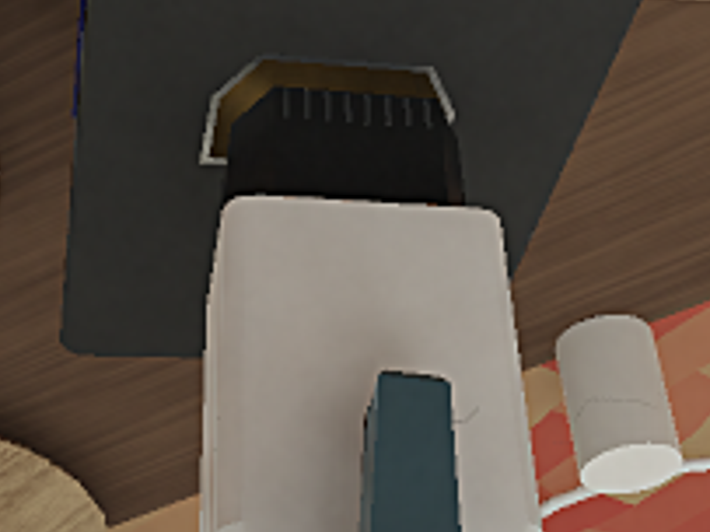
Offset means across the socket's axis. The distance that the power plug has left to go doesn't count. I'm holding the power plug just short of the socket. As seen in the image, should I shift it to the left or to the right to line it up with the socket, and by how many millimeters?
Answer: To the left, 0.9 mm
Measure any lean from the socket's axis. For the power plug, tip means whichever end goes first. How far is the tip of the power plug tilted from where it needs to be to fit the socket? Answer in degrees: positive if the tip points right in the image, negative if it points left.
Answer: +2°
